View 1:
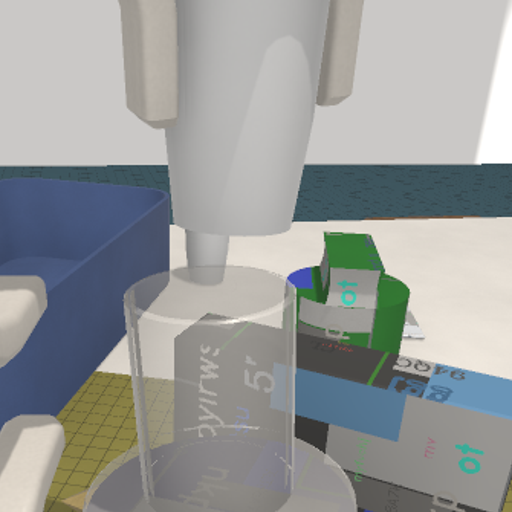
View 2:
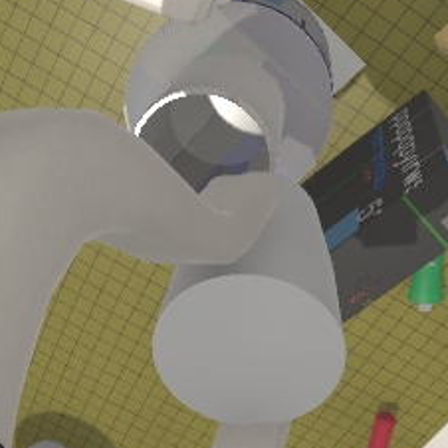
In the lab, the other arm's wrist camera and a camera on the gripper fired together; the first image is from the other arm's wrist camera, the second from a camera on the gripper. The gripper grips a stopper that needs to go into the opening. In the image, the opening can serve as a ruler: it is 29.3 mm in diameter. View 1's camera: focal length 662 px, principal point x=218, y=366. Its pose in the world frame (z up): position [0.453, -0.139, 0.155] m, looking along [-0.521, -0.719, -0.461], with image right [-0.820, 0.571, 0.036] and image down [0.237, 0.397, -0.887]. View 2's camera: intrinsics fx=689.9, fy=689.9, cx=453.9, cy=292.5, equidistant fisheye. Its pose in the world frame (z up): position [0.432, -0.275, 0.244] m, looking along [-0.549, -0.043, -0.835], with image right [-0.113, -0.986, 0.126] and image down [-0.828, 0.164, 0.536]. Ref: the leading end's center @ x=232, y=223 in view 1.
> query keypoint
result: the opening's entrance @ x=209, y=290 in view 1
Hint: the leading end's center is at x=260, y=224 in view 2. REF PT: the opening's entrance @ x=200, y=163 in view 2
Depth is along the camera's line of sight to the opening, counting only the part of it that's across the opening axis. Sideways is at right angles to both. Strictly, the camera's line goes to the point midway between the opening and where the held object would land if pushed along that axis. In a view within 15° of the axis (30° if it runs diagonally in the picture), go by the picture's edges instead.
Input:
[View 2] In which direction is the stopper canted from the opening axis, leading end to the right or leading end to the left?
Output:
left
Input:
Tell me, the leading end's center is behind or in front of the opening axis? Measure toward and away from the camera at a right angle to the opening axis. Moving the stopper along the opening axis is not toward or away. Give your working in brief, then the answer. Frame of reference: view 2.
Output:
View 2: leading end at x=260, y=224, opening at x=200, y=163
View 1: leading end at x=232, y=223, opening at x=209, y=290
Let g be the gap along the axis, d the offset away from view 2's camera, and s the offset to the right in view 2
s ≈ 15.8 mm
In view 2 it looks 5.9 mm out along the axis: 0.35 g + 0.93 d - 0.14 s = 5.9
In view 1 it looks 13.1 mm out along the axis: 0.94 g + 0.01 d + 0.33 s = 13.1
Solving: g = 8.3 mm, d = 5.6 mm
=> behind
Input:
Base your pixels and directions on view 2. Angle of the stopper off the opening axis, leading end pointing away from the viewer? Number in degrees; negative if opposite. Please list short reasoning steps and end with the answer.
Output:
If it were straight, the stopper would be seen about 24° from end-on
It's seen about 29° from end-on
Its tail end leans 29 - 24 = 5° away from the viewer, so its leading end points toward the viewer
=> -5
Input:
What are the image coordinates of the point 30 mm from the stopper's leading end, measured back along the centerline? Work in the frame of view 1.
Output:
x=241, y=59
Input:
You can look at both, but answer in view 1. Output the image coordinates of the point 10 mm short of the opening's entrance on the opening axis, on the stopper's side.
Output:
x=207, y=236
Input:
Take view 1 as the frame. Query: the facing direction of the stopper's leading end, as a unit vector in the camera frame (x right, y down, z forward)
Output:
[-0.05, 0.92, 0.39]
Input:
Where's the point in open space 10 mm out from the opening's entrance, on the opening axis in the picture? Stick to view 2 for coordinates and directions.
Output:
x=192, y=179
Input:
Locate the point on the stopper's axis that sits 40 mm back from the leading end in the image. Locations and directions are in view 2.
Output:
x=248, y=351
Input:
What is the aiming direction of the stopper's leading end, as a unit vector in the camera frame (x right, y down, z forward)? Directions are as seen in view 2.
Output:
[-0.18, -0.57, 0.80]
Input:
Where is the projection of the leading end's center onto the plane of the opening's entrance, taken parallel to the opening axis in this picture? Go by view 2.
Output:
x=263, y=208
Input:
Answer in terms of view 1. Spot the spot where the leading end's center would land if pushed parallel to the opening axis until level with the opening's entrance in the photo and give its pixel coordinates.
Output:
x=233, y=263
